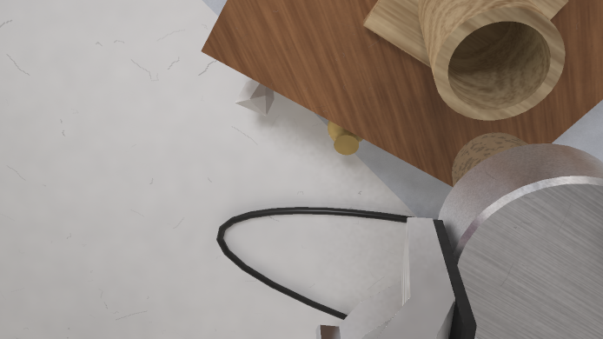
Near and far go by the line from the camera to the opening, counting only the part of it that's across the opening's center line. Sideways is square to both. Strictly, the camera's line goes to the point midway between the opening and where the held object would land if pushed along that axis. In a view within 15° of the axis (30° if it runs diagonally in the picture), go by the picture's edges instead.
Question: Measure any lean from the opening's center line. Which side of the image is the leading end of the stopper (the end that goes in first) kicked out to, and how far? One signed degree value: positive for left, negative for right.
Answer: 7.6°
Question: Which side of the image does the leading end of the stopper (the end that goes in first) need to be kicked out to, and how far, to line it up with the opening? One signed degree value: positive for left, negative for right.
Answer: -7.6°
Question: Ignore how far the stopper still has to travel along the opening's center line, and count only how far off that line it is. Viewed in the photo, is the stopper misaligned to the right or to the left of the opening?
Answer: Left
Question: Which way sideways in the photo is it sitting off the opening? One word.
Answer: left
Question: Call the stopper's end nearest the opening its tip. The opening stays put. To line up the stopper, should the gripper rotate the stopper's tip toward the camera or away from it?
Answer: Rotate the tip 12.6° toward the camera.
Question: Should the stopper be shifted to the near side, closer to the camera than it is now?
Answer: Yes
